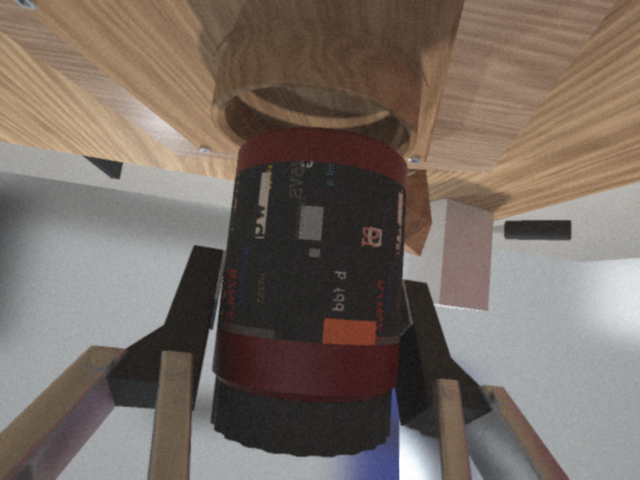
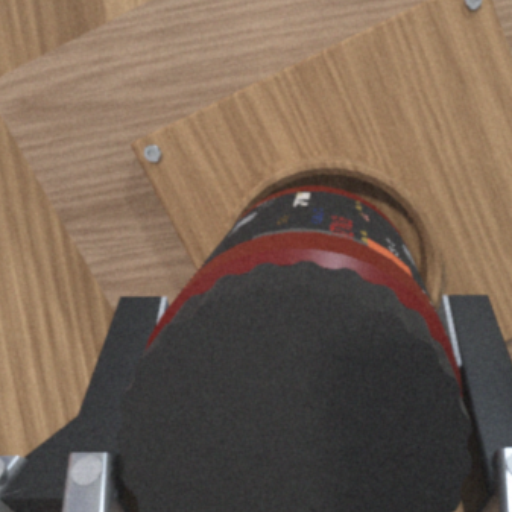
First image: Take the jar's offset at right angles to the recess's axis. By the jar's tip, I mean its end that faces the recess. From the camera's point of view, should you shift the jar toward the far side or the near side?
The near side

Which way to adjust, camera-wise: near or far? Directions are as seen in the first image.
Near.

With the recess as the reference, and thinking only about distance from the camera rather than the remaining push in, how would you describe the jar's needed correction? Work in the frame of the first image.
Closer to the camera

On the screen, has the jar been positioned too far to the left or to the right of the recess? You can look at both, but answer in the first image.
It has been positioned too far to the right.

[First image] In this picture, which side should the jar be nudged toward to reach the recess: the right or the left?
It should be nudged toward the left.

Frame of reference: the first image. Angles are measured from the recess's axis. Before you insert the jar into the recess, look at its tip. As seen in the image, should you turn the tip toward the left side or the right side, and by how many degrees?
The right side, 2 degrees
